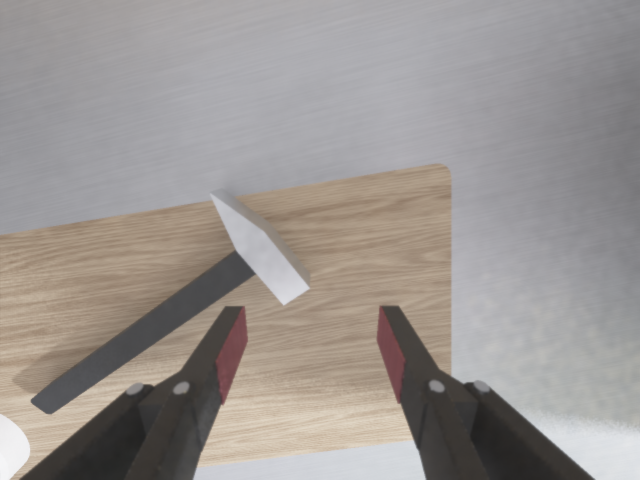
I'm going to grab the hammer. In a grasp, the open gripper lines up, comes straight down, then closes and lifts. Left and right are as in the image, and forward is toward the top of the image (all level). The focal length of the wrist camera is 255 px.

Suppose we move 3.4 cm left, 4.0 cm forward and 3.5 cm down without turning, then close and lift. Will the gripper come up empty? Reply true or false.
false

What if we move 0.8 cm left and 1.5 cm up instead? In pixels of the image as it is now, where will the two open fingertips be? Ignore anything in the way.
[222, 343] and [369, 342]

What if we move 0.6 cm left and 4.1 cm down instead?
[253, 287] and [356, 287]
